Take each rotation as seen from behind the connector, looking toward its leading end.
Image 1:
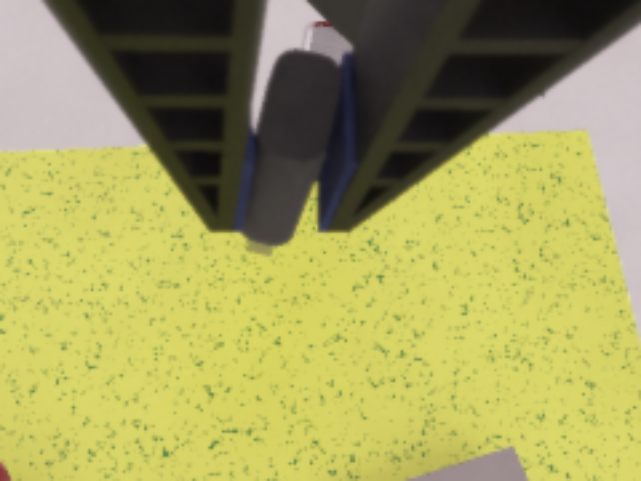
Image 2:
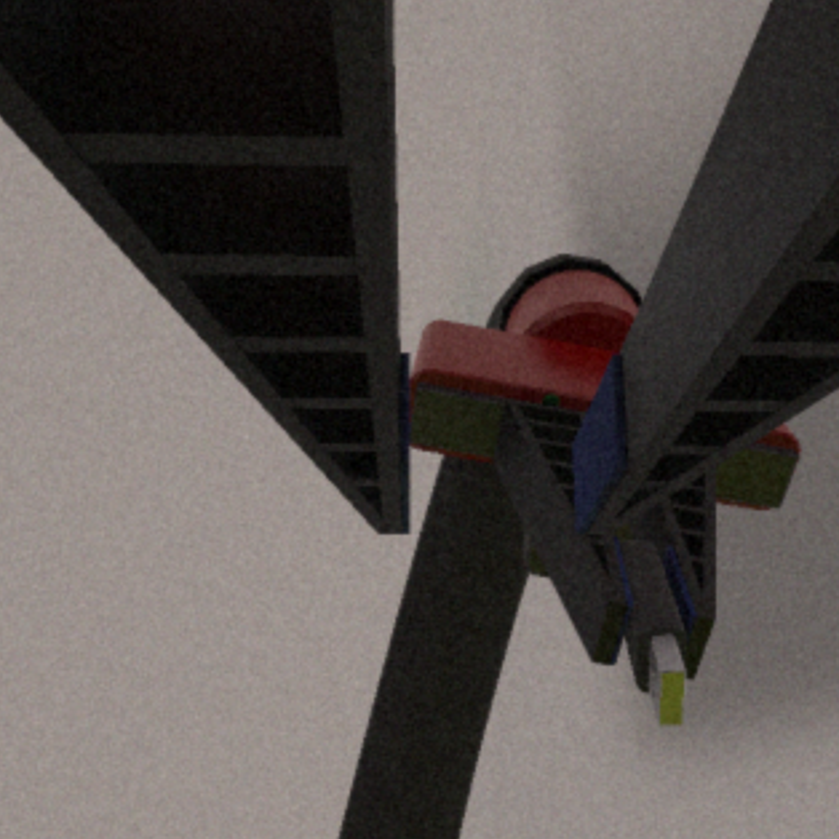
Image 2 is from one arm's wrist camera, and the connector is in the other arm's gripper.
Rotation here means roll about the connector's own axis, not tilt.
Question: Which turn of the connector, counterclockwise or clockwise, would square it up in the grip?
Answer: counterclockwise

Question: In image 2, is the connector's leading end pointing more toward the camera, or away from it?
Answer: toward

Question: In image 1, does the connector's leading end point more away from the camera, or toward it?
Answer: away
